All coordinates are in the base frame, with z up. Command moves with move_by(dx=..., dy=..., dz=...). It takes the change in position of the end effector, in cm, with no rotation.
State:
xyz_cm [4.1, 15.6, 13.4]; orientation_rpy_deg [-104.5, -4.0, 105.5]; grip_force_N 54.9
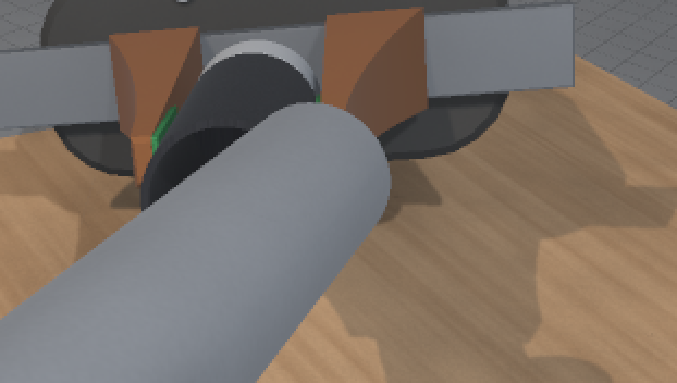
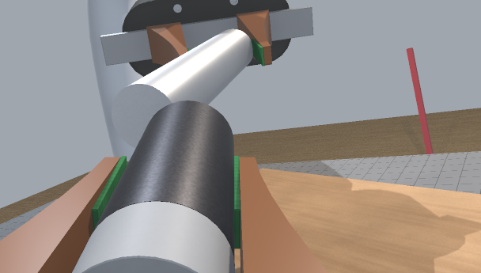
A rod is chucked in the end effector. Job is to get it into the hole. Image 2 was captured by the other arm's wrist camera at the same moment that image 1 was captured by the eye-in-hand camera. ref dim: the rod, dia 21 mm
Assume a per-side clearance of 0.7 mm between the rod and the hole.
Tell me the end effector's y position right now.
15.6
